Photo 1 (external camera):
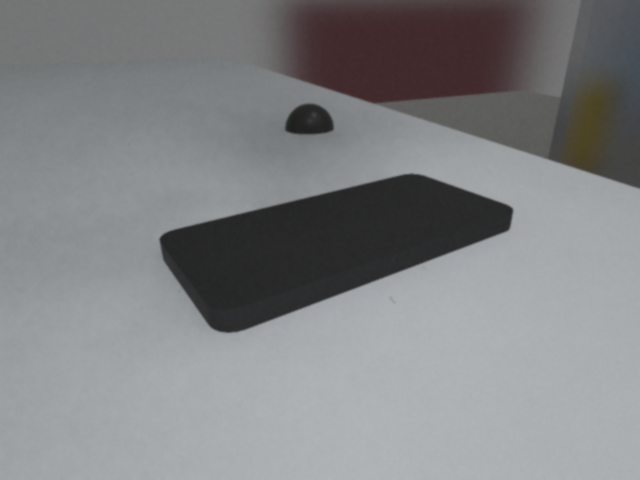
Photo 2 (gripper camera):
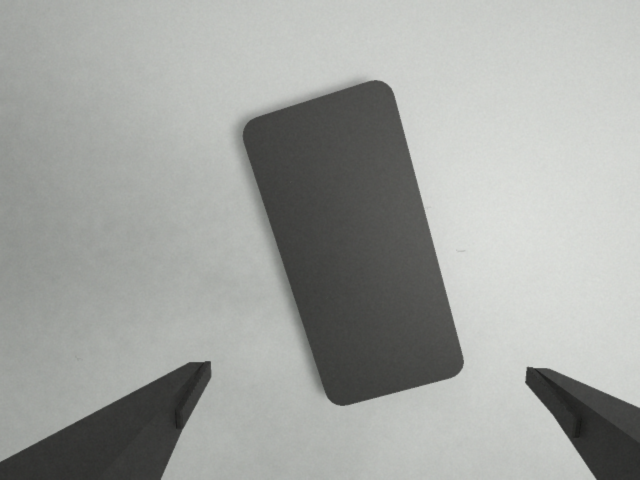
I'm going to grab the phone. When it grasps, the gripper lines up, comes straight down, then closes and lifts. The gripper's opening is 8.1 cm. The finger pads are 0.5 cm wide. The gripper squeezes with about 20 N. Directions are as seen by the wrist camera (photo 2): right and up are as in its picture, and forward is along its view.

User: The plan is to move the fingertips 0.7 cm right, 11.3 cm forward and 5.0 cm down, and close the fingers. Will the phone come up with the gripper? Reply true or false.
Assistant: false
